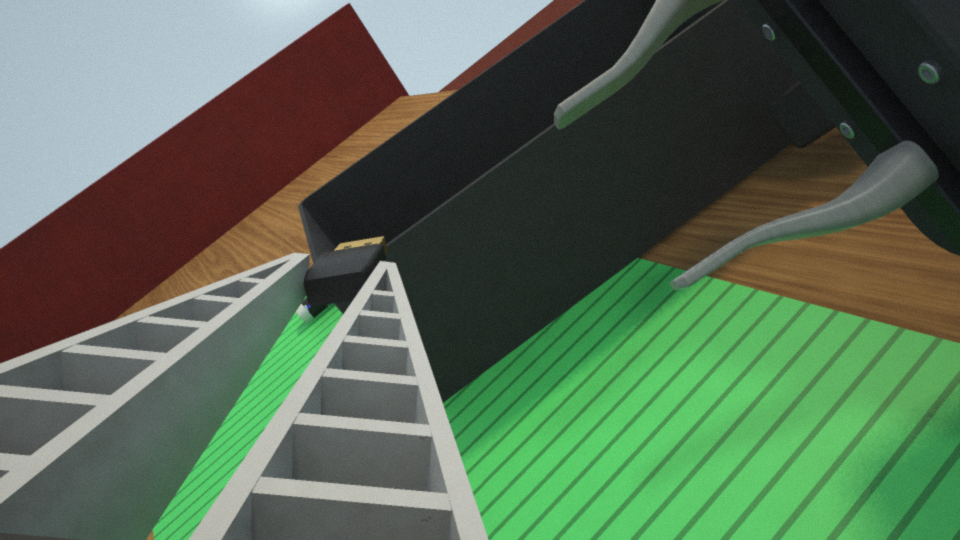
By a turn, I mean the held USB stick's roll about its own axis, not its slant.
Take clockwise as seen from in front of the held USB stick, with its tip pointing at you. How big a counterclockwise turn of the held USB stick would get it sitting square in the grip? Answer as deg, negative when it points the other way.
+16
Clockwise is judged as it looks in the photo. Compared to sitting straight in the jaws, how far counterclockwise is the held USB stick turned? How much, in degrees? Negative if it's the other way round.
+16
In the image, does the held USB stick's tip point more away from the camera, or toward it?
Away
